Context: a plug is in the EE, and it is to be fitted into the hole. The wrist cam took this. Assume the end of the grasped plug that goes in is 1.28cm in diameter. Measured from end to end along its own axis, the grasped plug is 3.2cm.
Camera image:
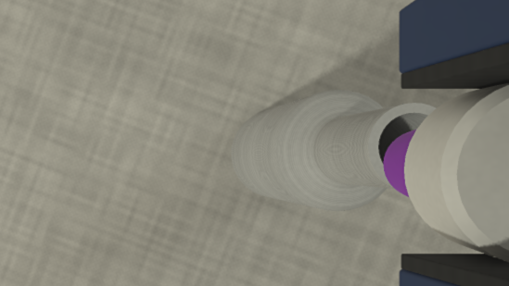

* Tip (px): (420, 164)
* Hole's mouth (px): (413, 146)
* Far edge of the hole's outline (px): (449, 145)
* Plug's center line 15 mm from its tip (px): (468, 167)
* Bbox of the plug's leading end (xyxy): [383, 130, 459, 197]
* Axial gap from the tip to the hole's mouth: 33 mm
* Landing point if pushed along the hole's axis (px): (334, 163)
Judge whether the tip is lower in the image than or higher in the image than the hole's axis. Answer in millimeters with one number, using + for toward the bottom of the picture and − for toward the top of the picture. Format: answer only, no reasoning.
3
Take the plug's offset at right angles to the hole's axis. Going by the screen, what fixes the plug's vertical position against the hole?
Bring it higher
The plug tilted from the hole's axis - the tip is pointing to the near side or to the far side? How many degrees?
8 deg to the far side
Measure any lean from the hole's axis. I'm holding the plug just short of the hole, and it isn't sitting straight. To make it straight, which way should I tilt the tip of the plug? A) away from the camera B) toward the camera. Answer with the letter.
B
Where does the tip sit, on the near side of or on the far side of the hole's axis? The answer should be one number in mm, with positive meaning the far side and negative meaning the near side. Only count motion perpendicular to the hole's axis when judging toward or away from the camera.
-15
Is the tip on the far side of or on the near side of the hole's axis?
Near side
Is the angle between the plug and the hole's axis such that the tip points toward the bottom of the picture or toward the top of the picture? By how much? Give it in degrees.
1 deg up
